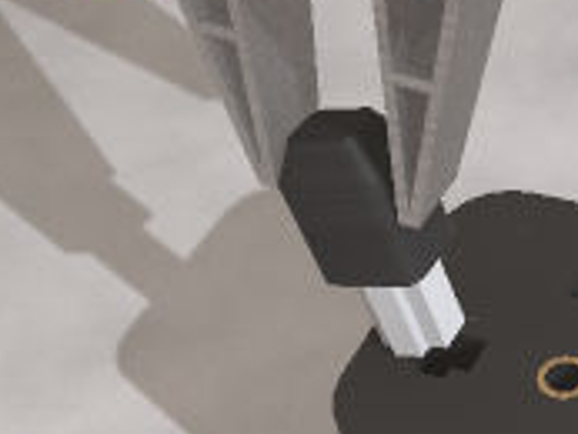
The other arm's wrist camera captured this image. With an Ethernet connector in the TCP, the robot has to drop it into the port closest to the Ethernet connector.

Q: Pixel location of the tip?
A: (425, 334)

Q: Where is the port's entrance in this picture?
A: (444, 348)

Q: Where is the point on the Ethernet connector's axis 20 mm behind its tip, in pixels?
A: (379, 232)

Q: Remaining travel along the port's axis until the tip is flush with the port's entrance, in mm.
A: 1.8 mm

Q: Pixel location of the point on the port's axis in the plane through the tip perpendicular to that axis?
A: (442, 341)

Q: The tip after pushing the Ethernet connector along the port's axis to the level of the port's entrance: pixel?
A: (427, 341)

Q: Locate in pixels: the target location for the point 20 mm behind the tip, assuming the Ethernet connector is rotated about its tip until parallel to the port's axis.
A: (405, 242)

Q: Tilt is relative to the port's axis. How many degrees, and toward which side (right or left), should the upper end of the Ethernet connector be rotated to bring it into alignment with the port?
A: 10° to the right

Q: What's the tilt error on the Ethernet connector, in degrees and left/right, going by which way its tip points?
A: 10° right

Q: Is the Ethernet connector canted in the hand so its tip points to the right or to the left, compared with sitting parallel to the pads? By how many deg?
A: 19° right

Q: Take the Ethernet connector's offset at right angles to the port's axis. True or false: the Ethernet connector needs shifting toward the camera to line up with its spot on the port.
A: True

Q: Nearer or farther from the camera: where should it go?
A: nearer

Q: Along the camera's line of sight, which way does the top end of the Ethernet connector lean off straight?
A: Away from the camera

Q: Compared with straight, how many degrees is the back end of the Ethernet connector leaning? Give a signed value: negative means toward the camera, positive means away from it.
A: +12°
